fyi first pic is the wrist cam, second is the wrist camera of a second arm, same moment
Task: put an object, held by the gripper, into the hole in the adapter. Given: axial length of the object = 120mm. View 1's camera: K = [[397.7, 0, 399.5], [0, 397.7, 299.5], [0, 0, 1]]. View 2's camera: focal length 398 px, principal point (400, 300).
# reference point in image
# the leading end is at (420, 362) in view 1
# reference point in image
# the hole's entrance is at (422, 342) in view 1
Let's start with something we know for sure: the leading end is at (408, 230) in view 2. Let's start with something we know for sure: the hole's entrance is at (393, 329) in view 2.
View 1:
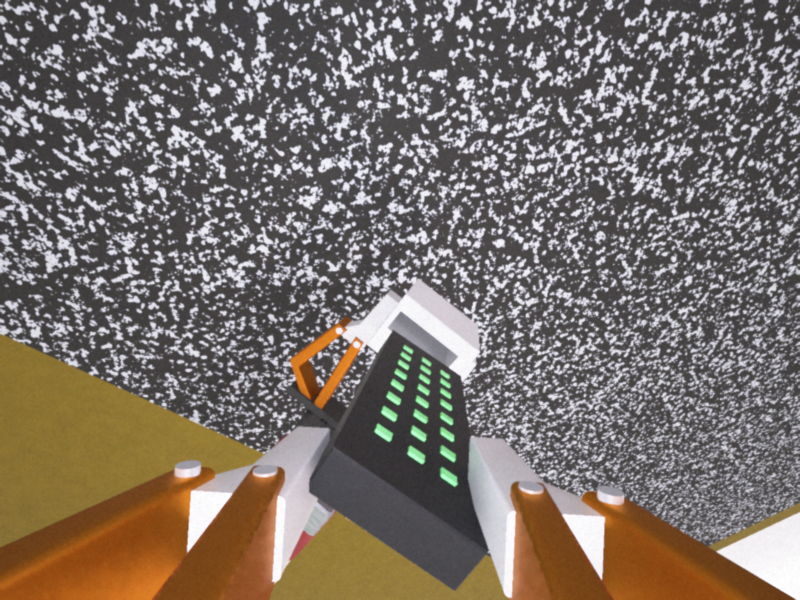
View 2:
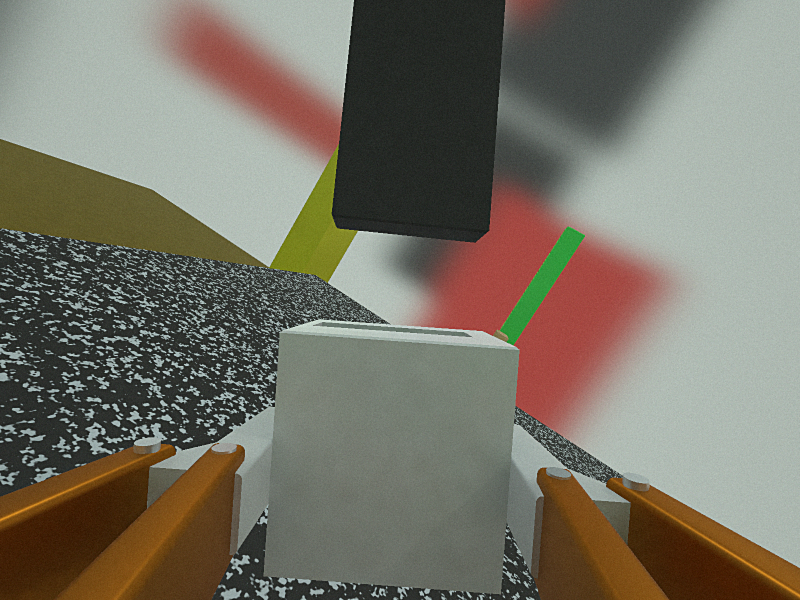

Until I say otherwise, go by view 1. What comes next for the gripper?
Swing the object's rear end 3 degrees left and 5 degrees away from the camera, pivoting on its leading end. Turn it 4 degrees clockwise, as seen from its rear end. Shift the object 2.4 mm left and 0.9 mm towards the camera. Then guide it straight in.

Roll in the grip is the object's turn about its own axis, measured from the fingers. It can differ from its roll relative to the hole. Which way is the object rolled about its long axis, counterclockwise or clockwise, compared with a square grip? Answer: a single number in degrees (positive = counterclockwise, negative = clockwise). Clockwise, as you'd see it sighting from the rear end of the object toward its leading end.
-31
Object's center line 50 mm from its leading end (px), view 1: (413, 400)
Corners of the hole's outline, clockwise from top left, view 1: (400, 310), (458, 356), (444, 373), (386, 328)
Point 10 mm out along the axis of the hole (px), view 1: (420, 347)
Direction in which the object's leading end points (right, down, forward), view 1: [0.10, -0.15, 0.98]
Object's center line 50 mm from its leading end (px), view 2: (423, 66)
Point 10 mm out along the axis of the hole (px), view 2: (395, 294)
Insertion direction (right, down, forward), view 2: [-0.07, 1.00, 0.02]
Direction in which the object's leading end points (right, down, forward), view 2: [-0.09, 0.99, -0.08]
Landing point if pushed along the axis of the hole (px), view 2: (401, 329)
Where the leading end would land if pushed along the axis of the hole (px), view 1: (425, 344)
